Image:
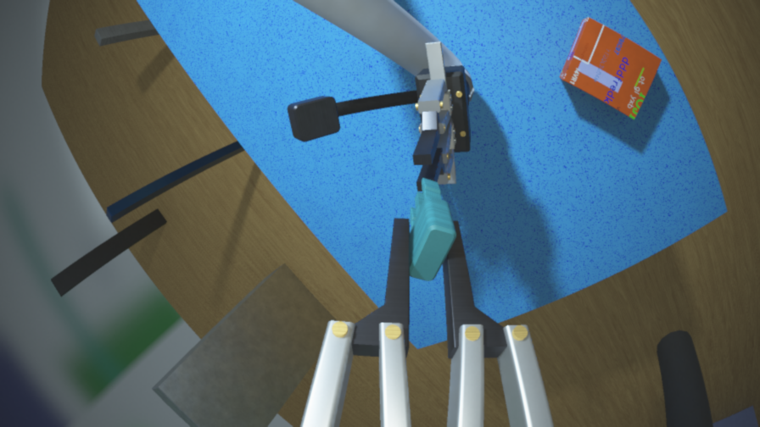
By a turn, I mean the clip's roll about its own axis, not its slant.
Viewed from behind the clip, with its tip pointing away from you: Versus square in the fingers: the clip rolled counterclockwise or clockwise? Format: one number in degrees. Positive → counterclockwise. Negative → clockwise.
-15
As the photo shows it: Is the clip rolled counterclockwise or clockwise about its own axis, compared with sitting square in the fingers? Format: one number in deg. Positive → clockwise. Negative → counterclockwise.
15
